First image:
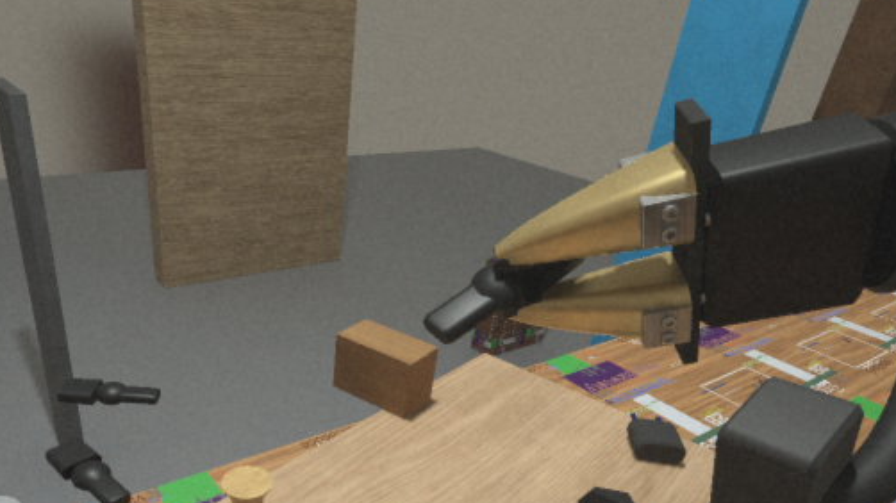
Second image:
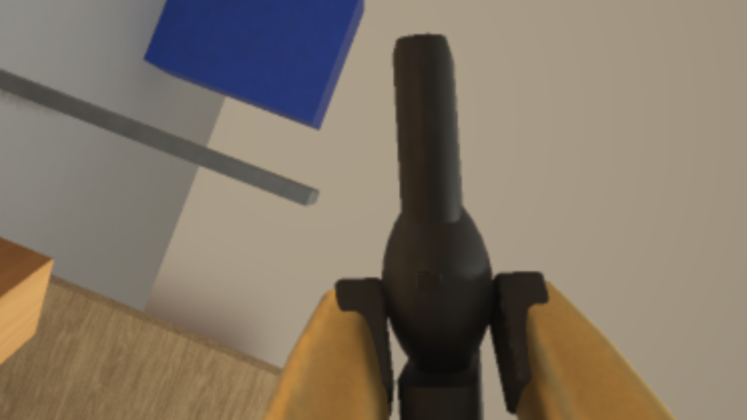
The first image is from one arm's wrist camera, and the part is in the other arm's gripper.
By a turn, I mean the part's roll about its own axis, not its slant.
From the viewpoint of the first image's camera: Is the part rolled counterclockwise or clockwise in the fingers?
clockwise

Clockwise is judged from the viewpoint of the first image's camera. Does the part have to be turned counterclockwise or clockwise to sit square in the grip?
counterclockwise

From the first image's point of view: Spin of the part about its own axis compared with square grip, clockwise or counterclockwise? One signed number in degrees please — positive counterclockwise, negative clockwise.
-13

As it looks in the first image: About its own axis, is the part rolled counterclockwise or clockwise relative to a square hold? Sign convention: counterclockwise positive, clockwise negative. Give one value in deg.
-13
